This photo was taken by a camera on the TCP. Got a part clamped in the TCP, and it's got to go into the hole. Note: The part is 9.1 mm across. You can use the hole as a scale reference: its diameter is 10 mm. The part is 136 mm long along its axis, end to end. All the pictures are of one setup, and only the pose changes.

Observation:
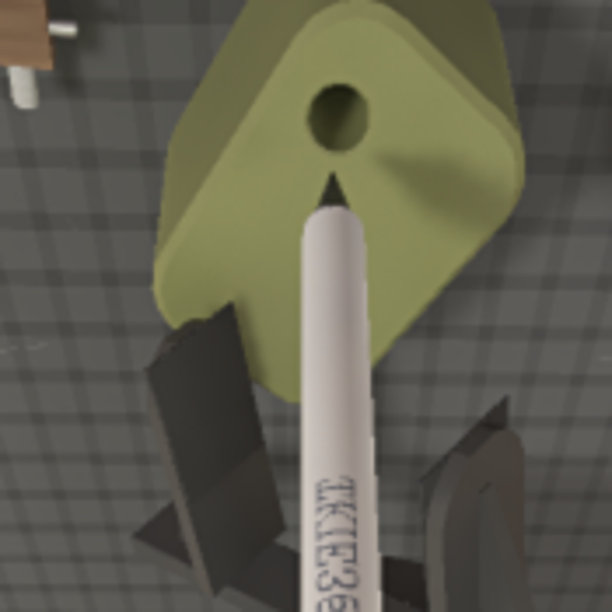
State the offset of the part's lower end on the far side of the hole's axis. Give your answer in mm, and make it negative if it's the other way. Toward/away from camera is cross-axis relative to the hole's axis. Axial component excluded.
2.2

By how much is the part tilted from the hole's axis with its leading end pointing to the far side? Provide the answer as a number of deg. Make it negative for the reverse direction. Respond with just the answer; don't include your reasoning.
-0.1
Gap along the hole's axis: 11.4 mm

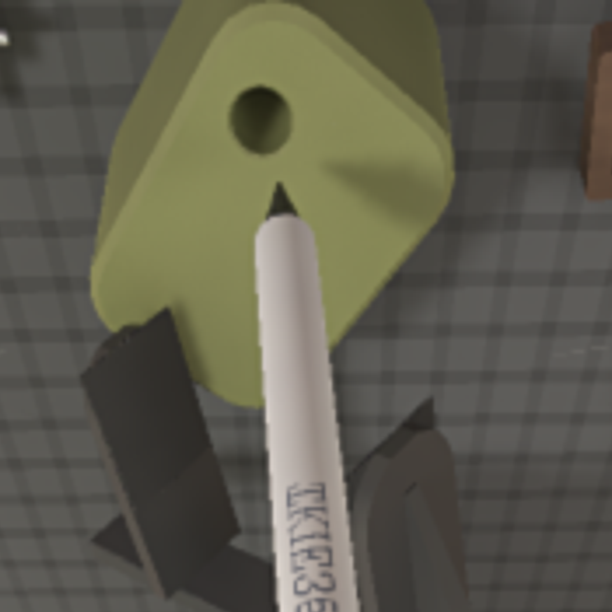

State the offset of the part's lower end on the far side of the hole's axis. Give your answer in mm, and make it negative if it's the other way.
3.2

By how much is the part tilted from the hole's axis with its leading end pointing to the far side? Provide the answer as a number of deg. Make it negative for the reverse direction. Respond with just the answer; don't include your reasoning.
0.8
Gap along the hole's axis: 11.0 mm
